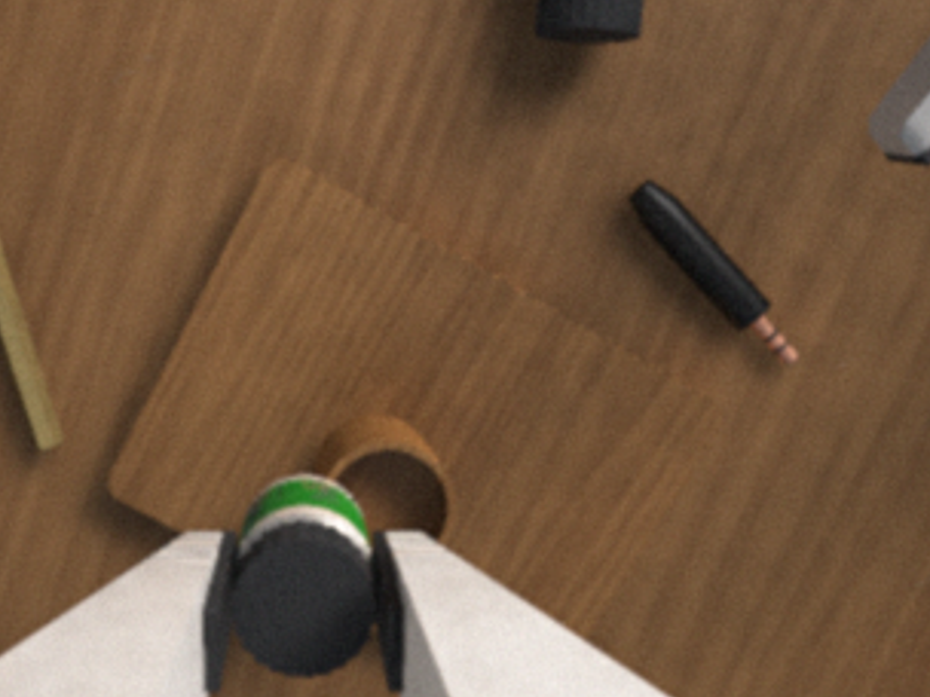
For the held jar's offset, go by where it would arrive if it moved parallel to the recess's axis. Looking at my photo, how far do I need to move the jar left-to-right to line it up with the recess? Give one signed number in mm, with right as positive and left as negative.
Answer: +17 mm
